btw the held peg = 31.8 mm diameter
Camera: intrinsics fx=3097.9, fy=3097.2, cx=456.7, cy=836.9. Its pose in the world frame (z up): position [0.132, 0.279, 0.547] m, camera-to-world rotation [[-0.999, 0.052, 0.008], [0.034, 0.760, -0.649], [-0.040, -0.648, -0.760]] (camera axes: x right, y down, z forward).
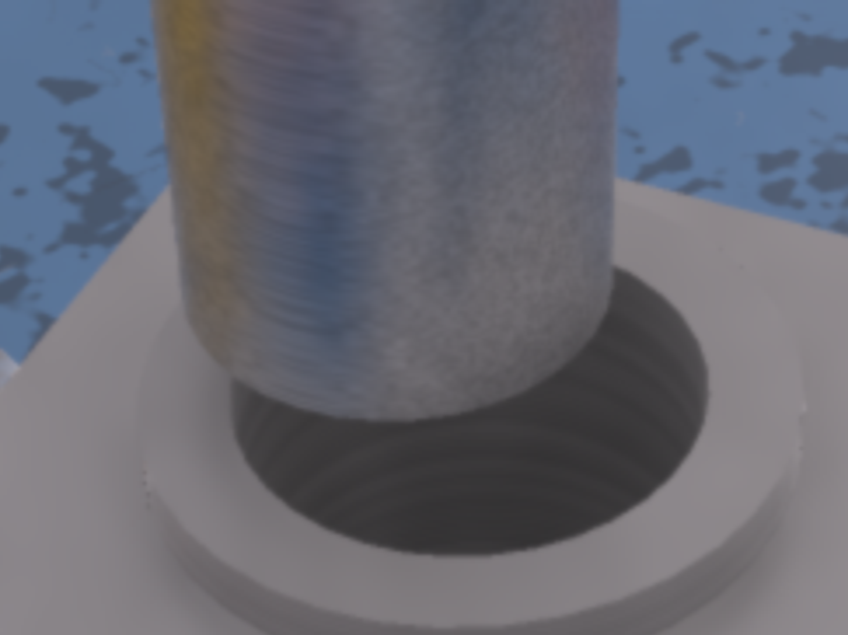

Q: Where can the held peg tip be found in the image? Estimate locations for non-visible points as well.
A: [396, 276]

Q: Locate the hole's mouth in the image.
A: [468, 388]

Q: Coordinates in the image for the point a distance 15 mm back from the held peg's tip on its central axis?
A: [389, 106]

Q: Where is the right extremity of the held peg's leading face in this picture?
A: [611, 267]

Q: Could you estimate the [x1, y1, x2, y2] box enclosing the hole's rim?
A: [230, 236, 709, 556]

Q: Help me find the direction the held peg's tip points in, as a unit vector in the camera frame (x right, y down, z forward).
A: [0.02, 0.65, 0.76]

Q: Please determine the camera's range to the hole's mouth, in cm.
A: 23.2 cm

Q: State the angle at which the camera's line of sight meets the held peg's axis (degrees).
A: 51

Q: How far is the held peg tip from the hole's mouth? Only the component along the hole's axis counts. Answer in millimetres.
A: 6.8 mm

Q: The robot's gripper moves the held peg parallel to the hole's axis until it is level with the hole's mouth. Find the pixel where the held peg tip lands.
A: [401, 347]

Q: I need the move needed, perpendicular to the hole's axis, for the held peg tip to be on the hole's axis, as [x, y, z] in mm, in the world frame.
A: [-4.9, 5.0, 0.0]

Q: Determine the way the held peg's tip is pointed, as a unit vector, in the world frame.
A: [0.02, 0.01, -1.00]

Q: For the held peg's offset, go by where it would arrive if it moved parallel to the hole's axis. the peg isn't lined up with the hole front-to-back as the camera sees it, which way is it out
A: back, away from the camera

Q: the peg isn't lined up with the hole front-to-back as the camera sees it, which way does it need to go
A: forward, toward the camera

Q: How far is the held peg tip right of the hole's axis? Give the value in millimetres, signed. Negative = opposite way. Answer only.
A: -4.8

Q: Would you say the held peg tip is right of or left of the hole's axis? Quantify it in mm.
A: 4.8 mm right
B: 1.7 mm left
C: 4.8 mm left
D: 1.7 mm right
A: C

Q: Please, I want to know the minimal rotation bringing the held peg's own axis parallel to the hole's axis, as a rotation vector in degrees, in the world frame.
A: [0, 1, 0]

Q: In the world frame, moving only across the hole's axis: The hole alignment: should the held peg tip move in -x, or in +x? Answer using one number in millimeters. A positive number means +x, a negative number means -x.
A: -4.9
